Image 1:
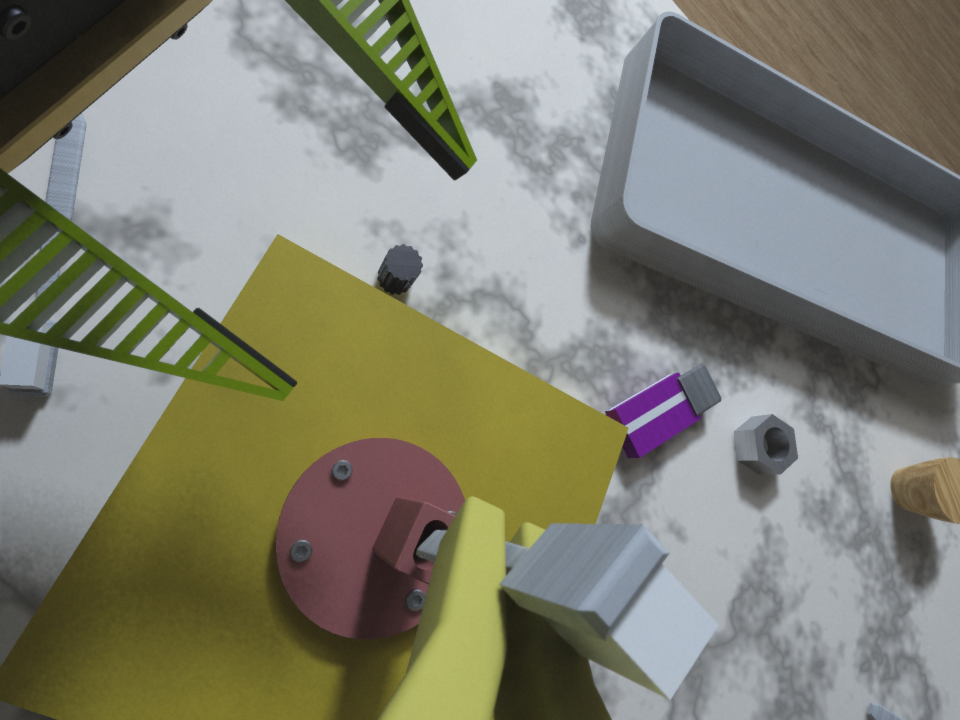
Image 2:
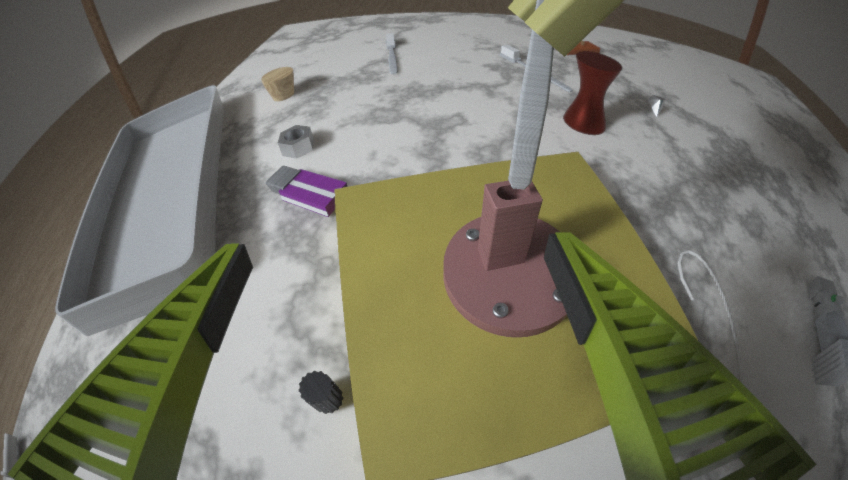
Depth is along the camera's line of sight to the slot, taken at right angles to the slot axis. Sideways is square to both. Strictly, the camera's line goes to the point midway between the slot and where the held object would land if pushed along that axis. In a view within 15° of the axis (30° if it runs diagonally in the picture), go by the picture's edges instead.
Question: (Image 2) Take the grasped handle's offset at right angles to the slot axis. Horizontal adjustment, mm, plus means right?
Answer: -1.5 mm
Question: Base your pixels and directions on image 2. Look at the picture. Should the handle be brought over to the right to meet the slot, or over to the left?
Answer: left
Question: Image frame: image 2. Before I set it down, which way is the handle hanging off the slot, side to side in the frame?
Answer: Right
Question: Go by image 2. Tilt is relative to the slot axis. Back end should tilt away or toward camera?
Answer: away
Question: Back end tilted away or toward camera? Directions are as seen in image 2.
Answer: toward
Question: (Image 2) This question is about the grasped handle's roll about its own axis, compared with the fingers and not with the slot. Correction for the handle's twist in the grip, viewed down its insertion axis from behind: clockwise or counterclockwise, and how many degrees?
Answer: Counterclockwise 21.9°
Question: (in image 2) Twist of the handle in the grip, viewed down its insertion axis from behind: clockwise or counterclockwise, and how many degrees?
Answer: Clockwise 21.9°
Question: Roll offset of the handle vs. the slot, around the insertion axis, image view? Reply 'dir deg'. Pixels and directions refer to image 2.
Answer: cw 21.9
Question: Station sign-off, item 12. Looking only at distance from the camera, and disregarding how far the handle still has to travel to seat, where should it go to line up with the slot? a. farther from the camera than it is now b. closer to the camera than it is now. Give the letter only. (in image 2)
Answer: a
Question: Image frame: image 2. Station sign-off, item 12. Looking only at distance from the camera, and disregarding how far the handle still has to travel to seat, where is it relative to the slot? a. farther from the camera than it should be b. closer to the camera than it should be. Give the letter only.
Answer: b
